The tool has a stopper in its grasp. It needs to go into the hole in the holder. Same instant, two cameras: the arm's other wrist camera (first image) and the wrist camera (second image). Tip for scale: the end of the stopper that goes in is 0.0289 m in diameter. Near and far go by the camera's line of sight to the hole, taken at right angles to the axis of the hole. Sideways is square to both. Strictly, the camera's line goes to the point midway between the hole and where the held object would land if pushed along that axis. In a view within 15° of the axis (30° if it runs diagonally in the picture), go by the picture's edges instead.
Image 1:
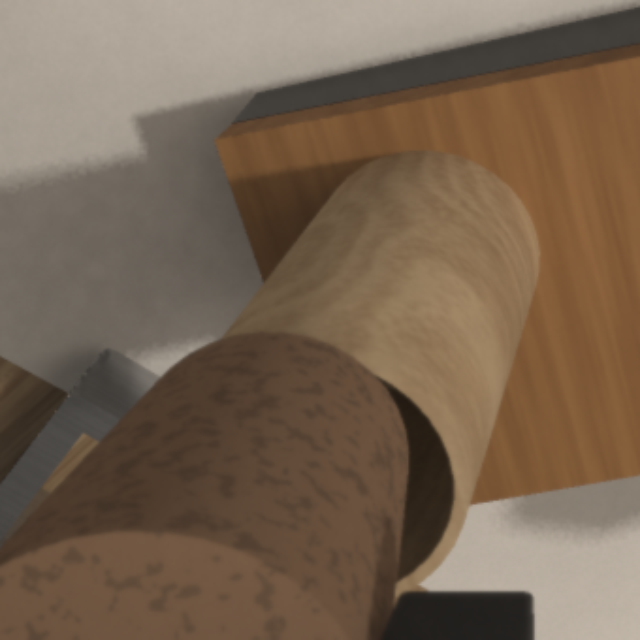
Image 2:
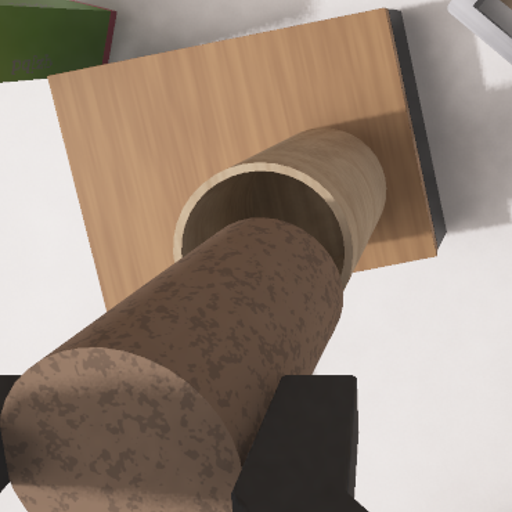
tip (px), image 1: (270,461)
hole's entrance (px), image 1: (312,482)
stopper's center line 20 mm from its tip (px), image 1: (222,563)
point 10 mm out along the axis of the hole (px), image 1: (281,542)
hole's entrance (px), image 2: (263,251)
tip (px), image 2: (269,289)
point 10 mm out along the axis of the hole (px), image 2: (246,268)
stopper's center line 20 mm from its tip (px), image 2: (215,352)
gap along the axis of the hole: 0.0045 m
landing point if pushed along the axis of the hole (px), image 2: (276,281)
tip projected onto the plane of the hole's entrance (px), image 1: (284,436)
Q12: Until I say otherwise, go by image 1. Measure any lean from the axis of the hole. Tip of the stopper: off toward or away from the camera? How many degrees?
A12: Away, 11.2°
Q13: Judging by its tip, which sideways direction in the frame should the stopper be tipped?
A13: Right
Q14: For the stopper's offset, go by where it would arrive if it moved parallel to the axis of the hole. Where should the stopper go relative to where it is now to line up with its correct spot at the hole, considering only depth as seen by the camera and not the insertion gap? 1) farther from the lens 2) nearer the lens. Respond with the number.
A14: 1
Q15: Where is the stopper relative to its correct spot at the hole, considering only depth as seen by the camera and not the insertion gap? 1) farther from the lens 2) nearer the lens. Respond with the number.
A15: 2
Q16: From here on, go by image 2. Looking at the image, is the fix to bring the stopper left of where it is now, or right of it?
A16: The fix is to bring it left.
